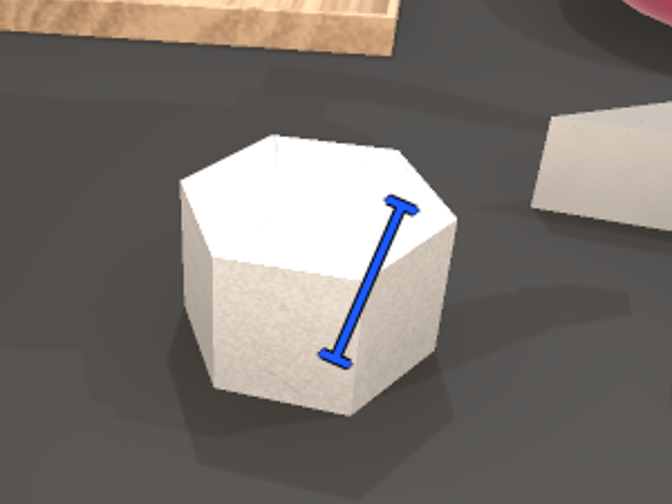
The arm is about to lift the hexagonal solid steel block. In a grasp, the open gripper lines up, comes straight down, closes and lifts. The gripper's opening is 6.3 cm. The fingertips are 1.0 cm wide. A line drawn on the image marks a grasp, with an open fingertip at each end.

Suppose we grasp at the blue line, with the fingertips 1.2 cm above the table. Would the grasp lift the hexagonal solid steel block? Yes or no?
No
